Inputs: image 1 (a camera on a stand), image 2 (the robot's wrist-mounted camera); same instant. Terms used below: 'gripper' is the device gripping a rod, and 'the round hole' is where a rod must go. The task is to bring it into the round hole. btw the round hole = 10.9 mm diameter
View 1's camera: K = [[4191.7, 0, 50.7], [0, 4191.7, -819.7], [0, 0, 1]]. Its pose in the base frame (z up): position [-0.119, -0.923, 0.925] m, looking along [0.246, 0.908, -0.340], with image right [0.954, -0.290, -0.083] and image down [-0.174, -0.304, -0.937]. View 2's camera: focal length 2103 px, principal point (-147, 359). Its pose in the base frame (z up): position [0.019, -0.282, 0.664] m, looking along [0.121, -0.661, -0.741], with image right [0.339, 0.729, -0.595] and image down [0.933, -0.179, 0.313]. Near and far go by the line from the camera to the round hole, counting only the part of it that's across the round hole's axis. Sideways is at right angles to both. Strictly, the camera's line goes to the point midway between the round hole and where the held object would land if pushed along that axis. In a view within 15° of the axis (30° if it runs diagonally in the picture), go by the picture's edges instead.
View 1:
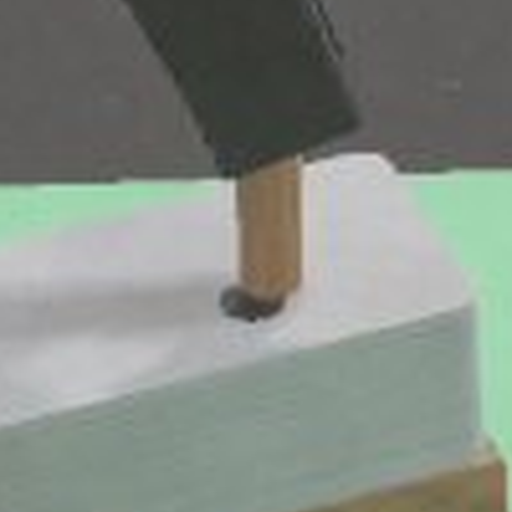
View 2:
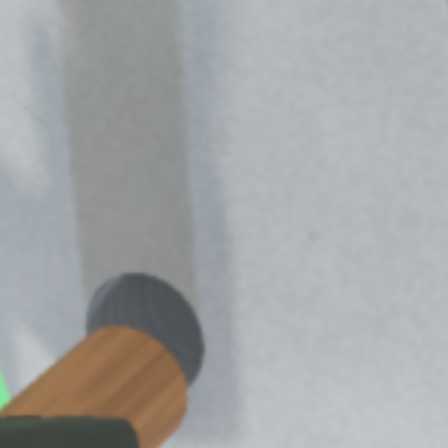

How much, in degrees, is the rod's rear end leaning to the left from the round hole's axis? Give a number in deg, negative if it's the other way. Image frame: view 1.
-3
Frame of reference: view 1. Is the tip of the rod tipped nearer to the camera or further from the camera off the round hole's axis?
Nearer
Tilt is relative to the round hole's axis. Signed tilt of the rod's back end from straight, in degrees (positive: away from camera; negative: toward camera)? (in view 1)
+5°
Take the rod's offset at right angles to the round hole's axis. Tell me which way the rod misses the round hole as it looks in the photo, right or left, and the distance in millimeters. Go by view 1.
Right, 3.0 millimeters
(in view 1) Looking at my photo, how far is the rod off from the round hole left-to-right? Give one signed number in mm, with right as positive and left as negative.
+3.0 mm
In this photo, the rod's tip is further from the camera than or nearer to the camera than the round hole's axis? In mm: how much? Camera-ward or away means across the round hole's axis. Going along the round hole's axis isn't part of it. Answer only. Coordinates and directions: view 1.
Further, 0.1 mm
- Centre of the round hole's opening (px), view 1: (252, 301)
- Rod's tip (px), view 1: (270, 286)
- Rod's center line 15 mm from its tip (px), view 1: (269, 202)
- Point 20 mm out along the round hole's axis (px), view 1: (244, 194)
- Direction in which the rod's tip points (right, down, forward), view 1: [0.03, 0.96, 0.26]
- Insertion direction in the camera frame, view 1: [0.08, 0.94, 0.34]
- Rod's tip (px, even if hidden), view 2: (132, 382)
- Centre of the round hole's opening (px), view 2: (143, 337)
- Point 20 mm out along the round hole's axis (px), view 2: (9, 420)
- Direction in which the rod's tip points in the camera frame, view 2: [0.52, -0.37, 0.77]
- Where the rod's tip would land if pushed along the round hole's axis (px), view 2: (147, 373)
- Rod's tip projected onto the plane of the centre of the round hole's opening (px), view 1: (271, 299)
